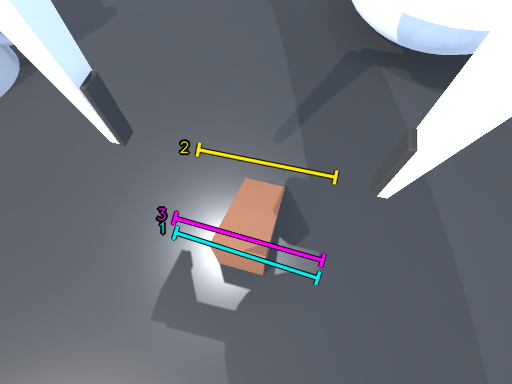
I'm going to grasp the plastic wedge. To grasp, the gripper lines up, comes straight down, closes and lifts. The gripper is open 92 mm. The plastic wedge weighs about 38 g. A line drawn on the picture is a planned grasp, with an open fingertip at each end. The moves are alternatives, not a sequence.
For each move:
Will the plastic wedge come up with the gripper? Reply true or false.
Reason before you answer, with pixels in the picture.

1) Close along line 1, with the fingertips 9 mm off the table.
Open fingertips: (175, 232) and (317, 278)
Way in: clear.
The fingers overlap it by 33 mm from their tips.
Width at the pads: 28 mm
Once gripped, the pads press on it head-on.
Weight: about 38 g
Center of mass: (249, 229), 15 mm horizontally from the middle of where it's gripped
The pads can hold that.
Answer: true

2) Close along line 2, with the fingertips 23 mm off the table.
Open fingertips: (198, 149) and (335, 177)
Way in: clear.
Between the pads: nothing. They close 19 mm short of it.
Answer: false
